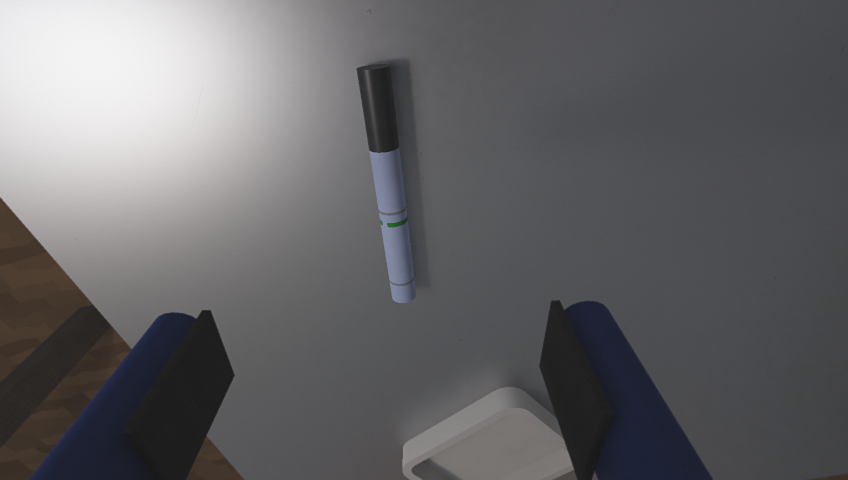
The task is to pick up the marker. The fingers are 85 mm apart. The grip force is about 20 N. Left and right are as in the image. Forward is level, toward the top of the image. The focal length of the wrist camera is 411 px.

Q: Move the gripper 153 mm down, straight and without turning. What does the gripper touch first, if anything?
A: The table

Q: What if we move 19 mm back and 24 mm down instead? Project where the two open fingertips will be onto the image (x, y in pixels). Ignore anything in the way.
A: (266, 334) and (516, 327)

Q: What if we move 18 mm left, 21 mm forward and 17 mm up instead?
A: (73, 328) and (493, 316)
